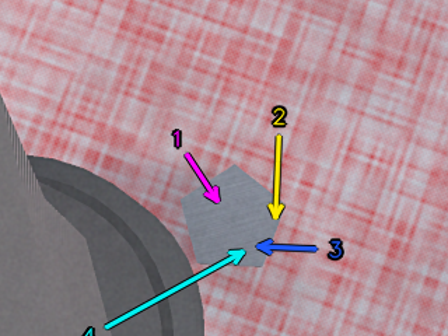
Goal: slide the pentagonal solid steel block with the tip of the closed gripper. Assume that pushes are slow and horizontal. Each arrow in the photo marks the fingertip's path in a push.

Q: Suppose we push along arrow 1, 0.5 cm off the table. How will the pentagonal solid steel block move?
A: It slides along with almost no turn.
